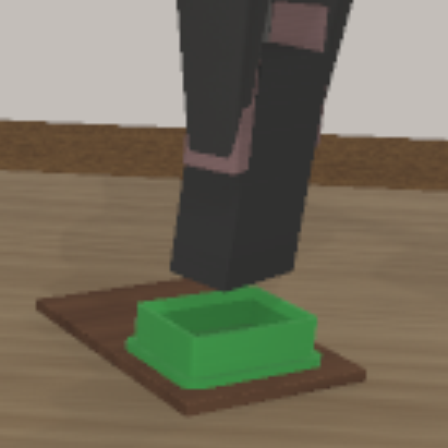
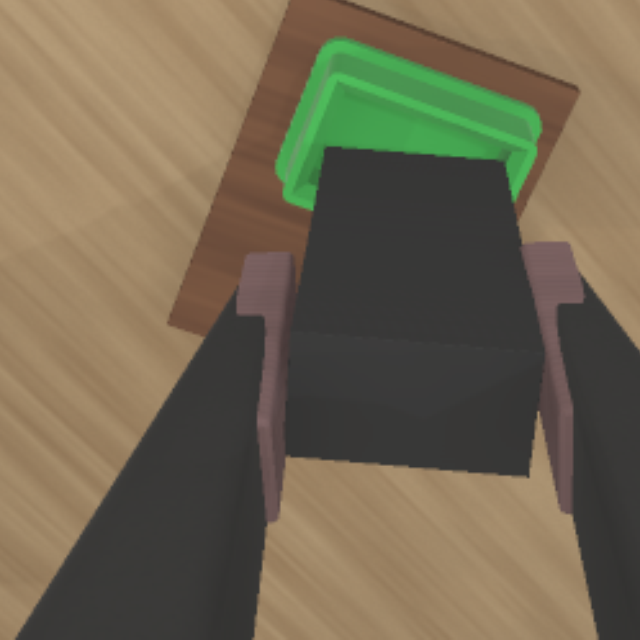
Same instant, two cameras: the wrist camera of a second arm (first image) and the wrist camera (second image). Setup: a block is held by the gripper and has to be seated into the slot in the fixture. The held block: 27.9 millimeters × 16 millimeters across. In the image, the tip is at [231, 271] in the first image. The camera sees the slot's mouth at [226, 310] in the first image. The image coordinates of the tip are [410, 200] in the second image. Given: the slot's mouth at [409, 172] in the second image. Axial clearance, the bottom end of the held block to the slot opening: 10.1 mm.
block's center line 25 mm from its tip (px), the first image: [248, 171]
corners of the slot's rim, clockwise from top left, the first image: [154, 306], [252, 291], [299, 315], [198, 332]
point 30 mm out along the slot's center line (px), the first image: [239, 191]
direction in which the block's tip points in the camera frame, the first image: [-0.08, 0.95, 0.32]
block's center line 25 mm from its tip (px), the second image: [410, 279]
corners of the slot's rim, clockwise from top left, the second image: [344, 95], [513, 156], [470, 246], [306, 188]
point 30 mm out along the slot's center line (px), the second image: [414, 268]
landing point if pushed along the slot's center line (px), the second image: [408, 171]
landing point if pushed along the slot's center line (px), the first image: [227, 310]

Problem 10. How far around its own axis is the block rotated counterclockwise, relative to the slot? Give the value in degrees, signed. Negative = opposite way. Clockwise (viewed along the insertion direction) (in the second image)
+17

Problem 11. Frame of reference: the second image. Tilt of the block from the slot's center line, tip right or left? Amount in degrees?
1° right

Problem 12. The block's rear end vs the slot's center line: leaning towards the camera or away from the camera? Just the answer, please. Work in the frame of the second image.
towards

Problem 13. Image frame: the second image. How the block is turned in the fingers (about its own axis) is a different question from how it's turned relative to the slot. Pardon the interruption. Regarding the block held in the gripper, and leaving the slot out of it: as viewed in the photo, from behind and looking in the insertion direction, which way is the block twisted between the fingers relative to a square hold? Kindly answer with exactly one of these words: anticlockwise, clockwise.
clockwise

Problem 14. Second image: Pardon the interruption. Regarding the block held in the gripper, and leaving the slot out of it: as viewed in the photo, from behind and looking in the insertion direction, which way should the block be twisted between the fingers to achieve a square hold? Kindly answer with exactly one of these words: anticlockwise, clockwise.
anticlockwise
